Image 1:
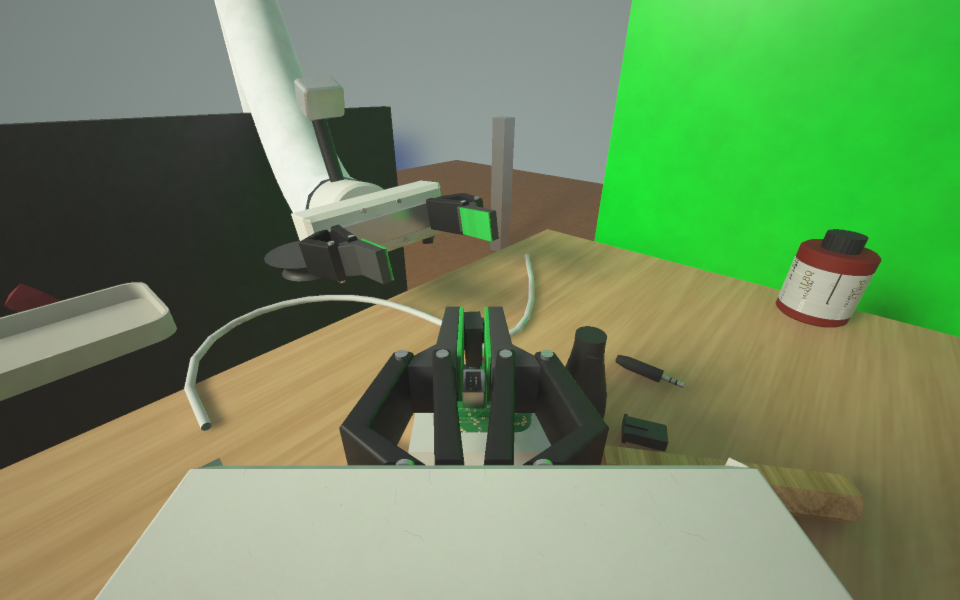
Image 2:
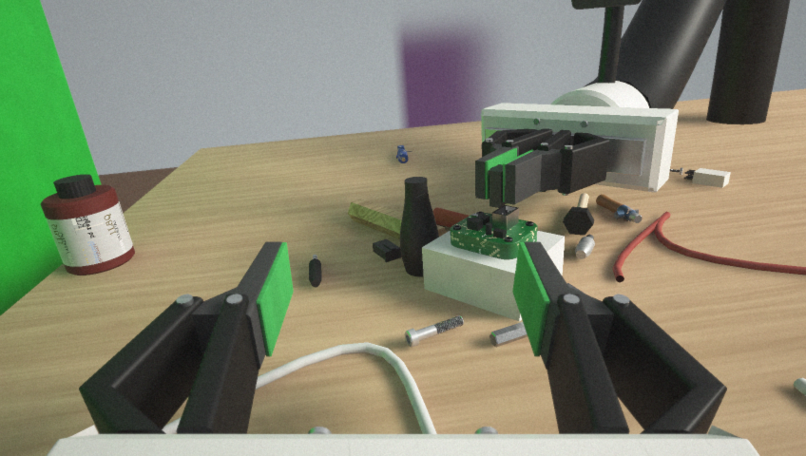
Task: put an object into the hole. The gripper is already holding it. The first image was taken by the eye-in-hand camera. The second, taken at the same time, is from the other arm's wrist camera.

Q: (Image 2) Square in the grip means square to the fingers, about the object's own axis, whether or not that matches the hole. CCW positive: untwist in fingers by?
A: -5°
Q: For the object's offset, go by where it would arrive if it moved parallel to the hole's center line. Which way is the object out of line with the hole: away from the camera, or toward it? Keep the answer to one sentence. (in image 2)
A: It is out of line toward the camera.
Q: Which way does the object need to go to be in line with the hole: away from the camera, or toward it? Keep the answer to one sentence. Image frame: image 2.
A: It needs to go away from the camera.
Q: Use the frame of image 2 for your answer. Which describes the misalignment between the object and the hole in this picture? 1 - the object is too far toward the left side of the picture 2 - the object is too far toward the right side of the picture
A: 1
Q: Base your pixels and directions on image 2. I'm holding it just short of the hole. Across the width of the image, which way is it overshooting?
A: To the left.
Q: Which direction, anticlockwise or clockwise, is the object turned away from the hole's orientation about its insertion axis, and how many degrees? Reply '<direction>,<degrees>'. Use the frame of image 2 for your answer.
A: anticlockwise,5
